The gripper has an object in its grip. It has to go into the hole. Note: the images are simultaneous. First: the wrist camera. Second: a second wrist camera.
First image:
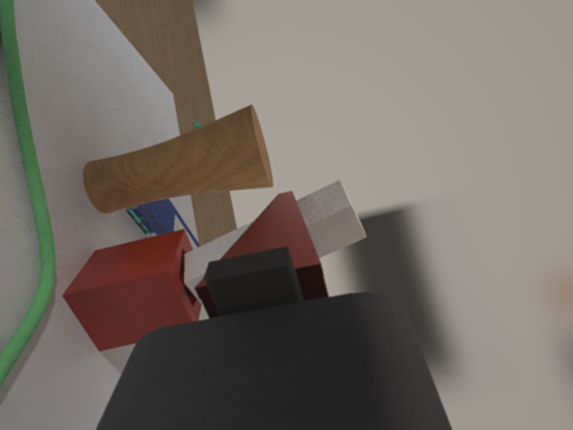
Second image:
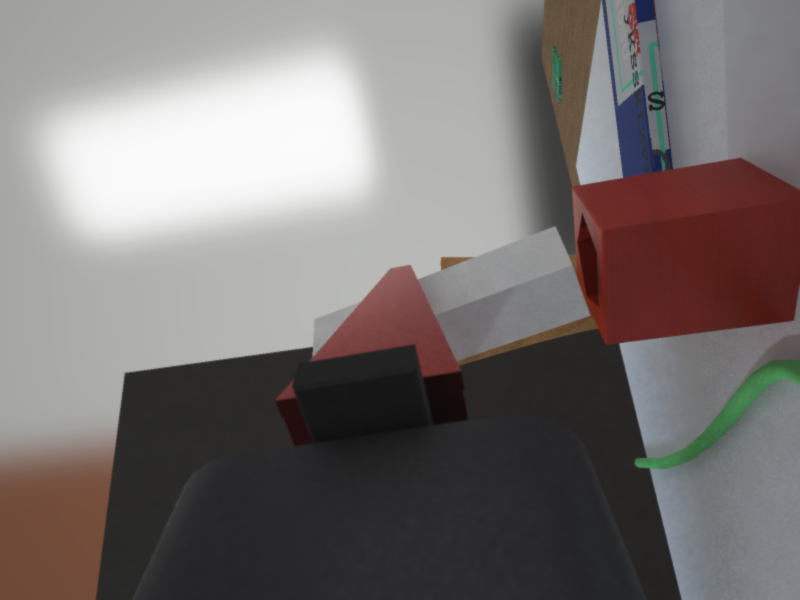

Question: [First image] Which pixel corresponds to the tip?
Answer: [199, 280]
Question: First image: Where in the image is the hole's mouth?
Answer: [190, 277]
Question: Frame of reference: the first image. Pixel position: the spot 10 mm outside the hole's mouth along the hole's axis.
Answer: [211, 272]
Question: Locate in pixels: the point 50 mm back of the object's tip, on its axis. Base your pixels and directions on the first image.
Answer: [301, 233]
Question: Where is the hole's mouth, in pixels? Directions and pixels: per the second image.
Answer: [587, 262]
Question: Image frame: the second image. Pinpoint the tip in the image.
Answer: [572, 272]
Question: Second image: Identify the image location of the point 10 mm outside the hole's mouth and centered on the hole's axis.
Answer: [550, 267]
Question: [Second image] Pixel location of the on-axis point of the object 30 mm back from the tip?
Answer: [468, 310]
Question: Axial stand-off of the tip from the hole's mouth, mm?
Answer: 5.0 mm
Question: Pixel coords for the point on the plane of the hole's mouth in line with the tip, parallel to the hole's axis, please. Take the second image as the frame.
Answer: [591, 269]
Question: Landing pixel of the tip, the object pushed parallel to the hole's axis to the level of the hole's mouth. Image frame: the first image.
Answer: [188, 282]
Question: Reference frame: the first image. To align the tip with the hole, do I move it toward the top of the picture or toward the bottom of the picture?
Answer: Up
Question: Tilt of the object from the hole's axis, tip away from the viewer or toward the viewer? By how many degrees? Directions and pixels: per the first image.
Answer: Away, 8 degrees
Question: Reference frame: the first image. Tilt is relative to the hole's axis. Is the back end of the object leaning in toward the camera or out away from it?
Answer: toward
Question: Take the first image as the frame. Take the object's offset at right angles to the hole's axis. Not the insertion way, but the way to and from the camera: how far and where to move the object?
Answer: 3.7 mm farther from the camera
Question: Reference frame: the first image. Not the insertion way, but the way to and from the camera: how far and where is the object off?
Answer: 3.7 mm too close to the camera
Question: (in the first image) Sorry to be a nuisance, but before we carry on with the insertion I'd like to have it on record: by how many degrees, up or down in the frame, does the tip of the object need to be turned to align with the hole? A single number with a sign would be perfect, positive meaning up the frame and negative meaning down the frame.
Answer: +11°
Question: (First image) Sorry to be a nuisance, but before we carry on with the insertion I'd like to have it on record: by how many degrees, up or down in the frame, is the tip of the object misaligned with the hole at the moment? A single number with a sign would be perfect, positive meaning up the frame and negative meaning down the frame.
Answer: -11°
